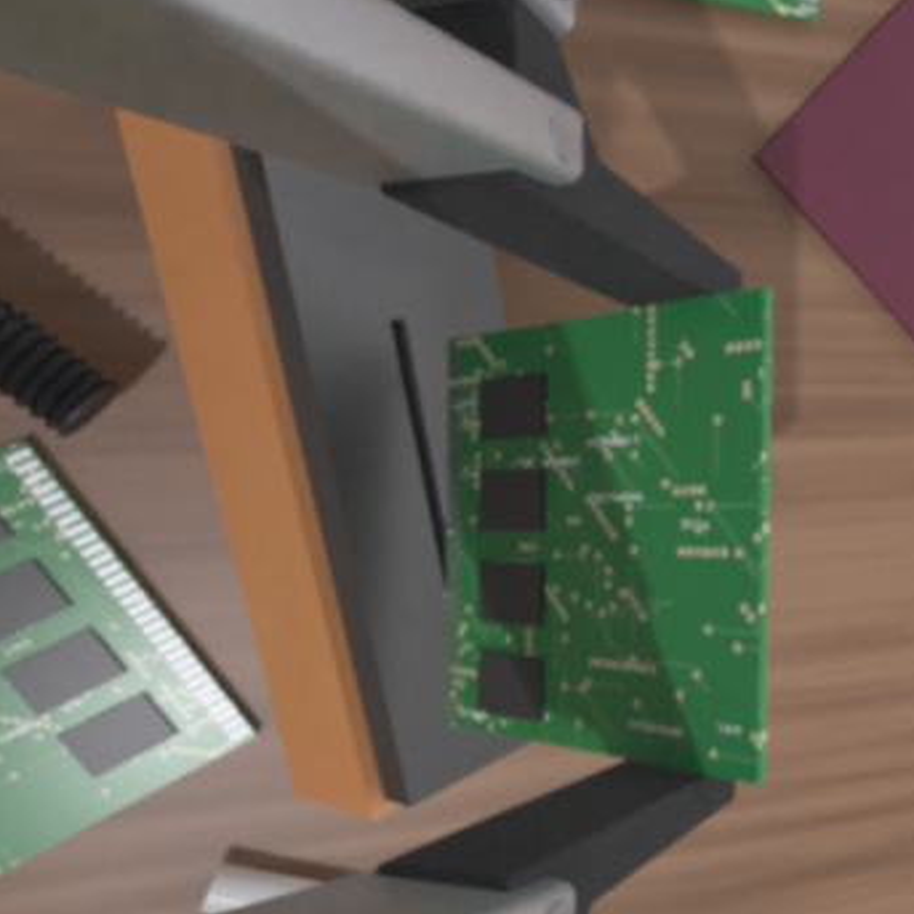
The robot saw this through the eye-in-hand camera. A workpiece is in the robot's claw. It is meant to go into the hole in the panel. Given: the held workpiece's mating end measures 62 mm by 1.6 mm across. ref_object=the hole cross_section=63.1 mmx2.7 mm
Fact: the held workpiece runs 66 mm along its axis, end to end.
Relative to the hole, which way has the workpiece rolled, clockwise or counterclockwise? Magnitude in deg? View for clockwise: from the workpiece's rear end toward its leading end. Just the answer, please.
Clockwise, 15 degrees

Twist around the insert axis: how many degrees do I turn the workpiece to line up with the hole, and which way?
15°, counterclockwise

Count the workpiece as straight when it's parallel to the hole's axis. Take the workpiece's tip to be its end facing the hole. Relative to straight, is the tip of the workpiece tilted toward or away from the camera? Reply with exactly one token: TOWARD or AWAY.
AWAY

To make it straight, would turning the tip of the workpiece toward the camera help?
Yes

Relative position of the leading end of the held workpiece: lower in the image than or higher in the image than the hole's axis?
Lower

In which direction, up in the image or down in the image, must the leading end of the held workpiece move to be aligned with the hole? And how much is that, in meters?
Up, 0.0039 m

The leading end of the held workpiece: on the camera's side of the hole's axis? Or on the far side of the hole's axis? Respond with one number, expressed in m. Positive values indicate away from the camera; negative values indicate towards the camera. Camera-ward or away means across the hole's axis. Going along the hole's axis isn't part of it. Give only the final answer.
-0.0050

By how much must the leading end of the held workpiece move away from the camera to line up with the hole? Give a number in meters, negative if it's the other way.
0.0050

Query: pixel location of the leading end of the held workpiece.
[450, 532]

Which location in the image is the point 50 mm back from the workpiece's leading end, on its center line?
[674, 535]

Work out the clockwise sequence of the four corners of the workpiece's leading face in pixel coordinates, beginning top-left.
[447, 346], [456, 347], [453, 715], [444, 717]

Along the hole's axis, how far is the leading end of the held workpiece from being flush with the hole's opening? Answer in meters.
0.0108 m

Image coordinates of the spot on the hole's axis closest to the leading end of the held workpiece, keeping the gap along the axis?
[478, 510]

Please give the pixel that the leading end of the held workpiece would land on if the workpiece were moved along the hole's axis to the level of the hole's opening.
[408, 528]
